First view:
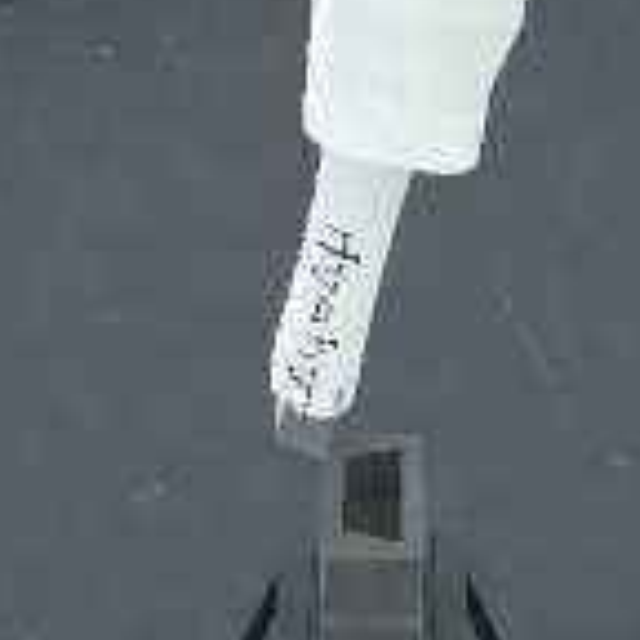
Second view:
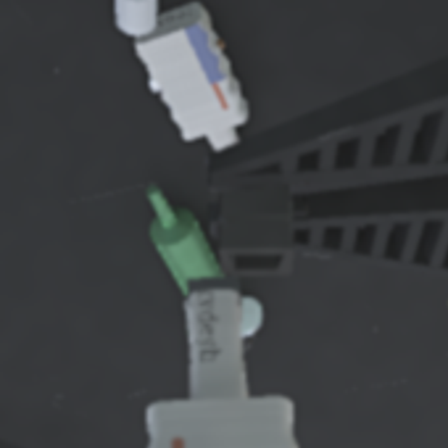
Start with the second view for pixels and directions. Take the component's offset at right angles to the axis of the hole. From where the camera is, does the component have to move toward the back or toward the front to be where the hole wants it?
front

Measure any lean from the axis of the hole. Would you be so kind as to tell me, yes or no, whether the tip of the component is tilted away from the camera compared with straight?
Yes

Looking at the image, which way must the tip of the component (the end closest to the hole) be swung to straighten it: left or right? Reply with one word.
right

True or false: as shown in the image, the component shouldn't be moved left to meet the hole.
True

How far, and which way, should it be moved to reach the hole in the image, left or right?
8.4 mm right

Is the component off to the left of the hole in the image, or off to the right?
It's off to the left.
